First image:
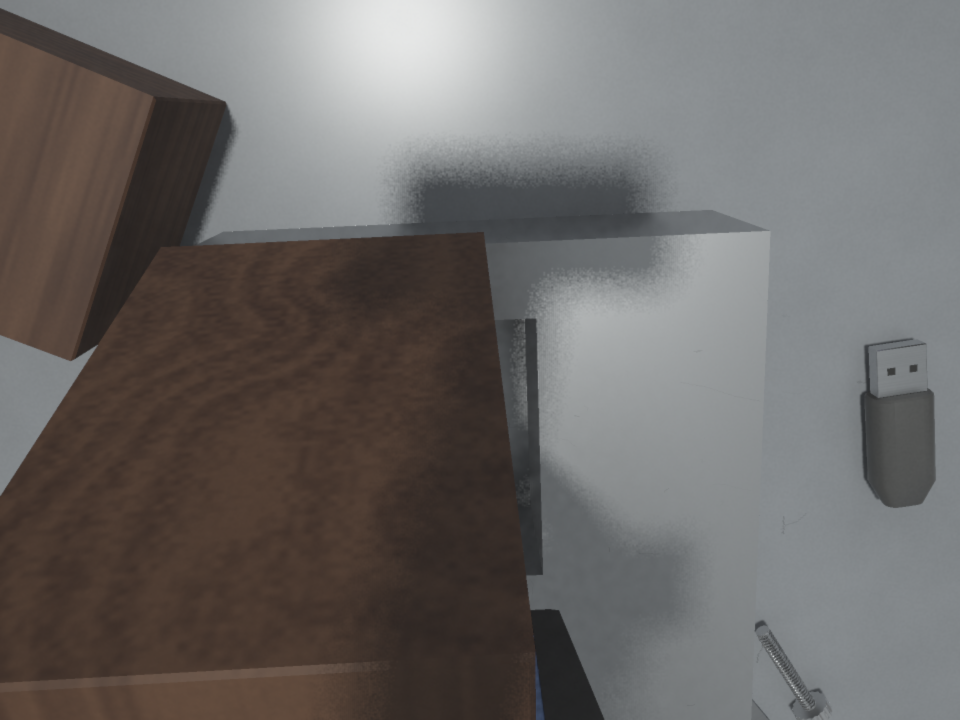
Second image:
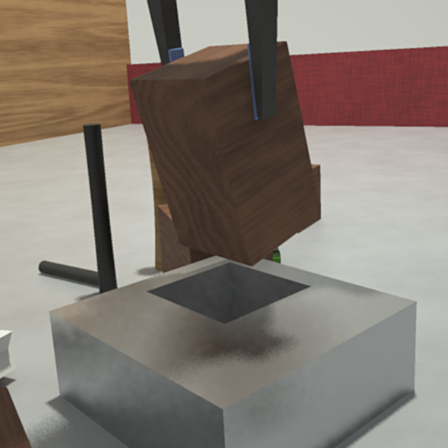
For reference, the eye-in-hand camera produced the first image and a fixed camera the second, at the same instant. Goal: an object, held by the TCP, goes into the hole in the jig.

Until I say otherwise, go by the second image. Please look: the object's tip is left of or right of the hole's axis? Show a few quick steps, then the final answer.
Tip at (249, 230), hole at (228, 288)
Gap along the axis ≈ 21.5 mm
Pushed straight in, it lands at (251, 271)
Its miss has a component of 24.2 px right
Scale that way ≈ 2.07 px/mm
Offset = 24.2 / 2.07 = 11.7 mm
Final answer: Right
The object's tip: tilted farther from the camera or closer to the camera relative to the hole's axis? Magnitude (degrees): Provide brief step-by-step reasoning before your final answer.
If it were straight, the object would be seen about 74° from end-on
It's seen about 63° from end-on
Its tail end leans 74 - 63 = 11° closer to the camera, so its tip points farther from the camera
Final answer: 11° farther
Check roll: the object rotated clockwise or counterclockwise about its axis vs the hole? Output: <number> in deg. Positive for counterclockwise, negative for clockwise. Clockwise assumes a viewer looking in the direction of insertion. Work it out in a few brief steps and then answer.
Across its tip, its midline runs from (213, 255) to (282, 207)
Matched to the hole, that would run from (213, 255) to (282, 207)
So it's rolled about 0°
Final answer: 0
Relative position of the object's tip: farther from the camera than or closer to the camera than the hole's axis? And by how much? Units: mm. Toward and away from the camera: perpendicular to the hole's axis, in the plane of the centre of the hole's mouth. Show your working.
The second image: tip at (249, 230), hole at (228, 288)
The first image: tip at (340, 375), hole at (403, 458)
Let g be the gap along the axis, d the offset away from the second image's camera, and s the offset to the right in the second image
s ≈ 11.7 mm
In the second image it looks 27.9 mm out along the axis: 0.93 g + 0.36 d - 0.01 s = 27.9
In the first image it looks -12.7 mm across the axis (right is positive): -0.85 d + 0.52 s = -12.7
Solving: g = 21.6 mm, d = 22.1 mm
Final answer: 22.1 mm farther
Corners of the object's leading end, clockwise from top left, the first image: (161, 246), (483, 230), (492, 484), (218, 499)
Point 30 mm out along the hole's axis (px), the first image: (393, 522)
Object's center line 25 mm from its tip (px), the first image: (326, 463)
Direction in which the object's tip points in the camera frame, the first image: [-0.04, -0.50, 0.86]
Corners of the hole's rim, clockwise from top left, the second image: (145, 291), (230, 262), (311, 286), (224, 324)
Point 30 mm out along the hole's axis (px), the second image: (224, 226)
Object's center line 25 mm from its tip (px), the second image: (238, 185)
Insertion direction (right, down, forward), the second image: [0.05, 0.97, 0.23]
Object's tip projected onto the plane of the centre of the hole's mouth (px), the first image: (354, 345)
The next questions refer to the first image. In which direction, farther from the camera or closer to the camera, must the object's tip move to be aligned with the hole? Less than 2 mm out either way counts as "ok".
Farther
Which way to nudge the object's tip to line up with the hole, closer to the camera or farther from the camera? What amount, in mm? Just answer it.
19.9 mm farther
